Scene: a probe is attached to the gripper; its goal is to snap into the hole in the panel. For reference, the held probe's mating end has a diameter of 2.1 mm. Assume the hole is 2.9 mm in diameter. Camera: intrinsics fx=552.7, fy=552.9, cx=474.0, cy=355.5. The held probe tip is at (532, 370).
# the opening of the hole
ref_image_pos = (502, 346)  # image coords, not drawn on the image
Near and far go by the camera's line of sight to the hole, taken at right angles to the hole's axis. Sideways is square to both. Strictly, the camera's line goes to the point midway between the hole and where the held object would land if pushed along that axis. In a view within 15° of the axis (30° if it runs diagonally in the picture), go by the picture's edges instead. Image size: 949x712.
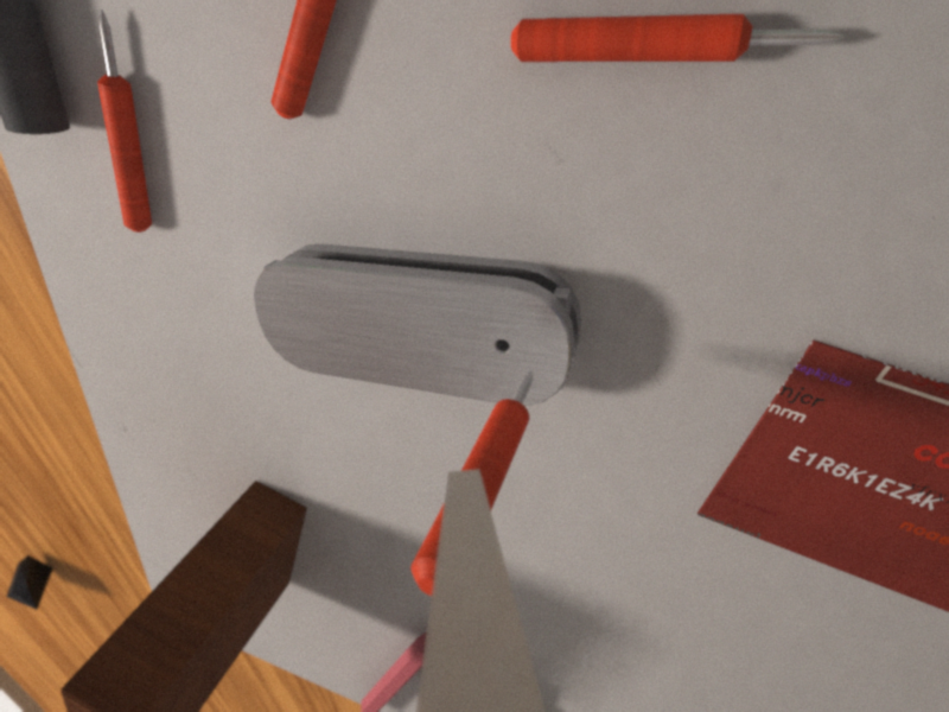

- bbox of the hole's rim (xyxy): [495, 340, 508, 352]
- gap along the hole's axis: 7.6 mm
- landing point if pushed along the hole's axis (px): (540, 351)

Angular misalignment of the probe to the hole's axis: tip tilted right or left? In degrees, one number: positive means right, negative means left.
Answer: 1

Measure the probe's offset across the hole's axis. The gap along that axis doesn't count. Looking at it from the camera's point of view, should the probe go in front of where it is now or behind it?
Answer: behind
